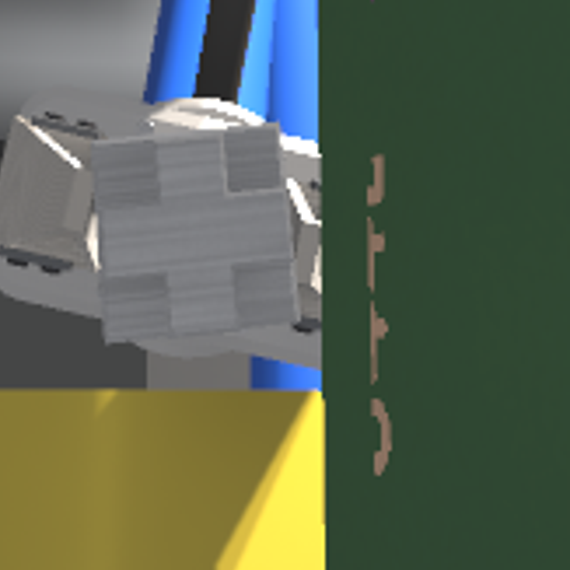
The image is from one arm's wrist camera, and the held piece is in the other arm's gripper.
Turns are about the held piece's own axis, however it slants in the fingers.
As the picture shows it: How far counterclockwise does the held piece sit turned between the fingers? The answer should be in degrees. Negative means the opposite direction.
18
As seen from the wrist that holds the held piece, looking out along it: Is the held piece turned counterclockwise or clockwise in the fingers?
Clockwise
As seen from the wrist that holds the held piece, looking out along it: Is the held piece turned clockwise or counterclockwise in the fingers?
Clockwise
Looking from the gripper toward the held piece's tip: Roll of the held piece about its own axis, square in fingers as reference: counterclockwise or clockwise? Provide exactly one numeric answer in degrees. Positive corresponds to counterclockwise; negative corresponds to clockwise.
-18
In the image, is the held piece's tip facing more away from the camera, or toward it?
Toward
